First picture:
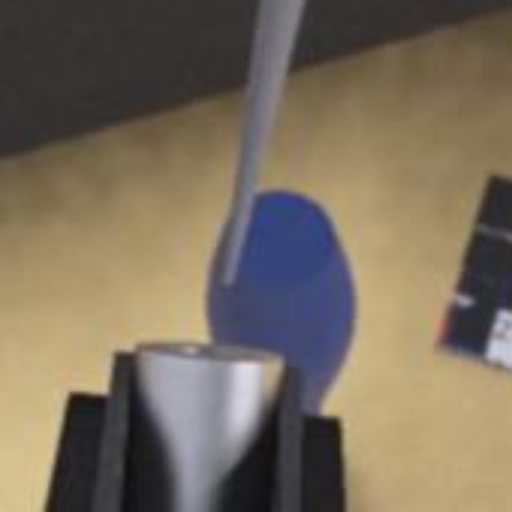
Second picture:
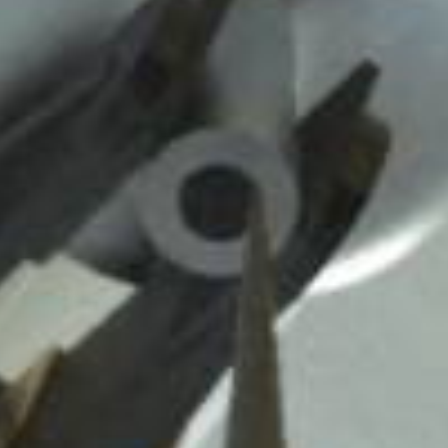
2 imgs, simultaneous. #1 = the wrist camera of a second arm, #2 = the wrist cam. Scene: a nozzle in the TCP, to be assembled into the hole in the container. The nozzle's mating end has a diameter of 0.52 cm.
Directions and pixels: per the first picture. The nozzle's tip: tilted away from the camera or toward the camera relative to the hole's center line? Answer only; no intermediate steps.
away
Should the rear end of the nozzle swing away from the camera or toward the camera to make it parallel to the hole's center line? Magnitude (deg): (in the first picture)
away, 9 degrees
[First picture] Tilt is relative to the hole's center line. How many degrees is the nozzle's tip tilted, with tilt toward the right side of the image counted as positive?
-7°
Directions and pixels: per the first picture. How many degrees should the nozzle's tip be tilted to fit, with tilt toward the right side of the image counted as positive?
7°
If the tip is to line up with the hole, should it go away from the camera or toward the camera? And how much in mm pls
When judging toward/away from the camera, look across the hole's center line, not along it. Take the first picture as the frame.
toward, 4 mm
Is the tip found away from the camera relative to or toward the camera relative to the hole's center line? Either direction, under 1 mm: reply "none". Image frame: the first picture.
away
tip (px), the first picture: x=226, y=283
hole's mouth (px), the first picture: x=208, y=351
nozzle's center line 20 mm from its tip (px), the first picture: x=271, y=54
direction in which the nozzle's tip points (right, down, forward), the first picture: [-0.19, 0.98, 0.08]
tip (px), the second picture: x=258, y=196
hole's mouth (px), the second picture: x=219, y=202
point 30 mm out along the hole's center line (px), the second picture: x=209, y=363
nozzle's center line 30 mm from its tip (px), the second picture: x=255, y=436
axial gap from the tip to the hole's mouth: 5 mm
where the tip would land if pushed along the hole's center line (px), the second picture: x=258, y=171
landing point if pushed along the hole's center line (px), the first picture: x=220, y=347
